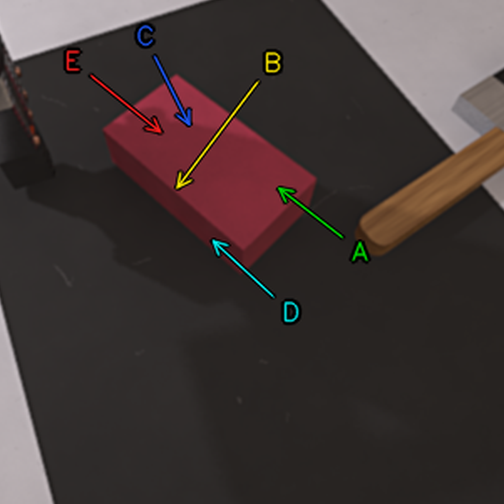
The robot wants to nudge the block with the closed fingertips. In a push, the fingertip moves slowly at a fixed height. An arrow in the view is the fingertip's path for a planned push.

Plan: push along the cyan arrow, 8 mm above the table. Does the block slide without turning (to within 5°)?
No.
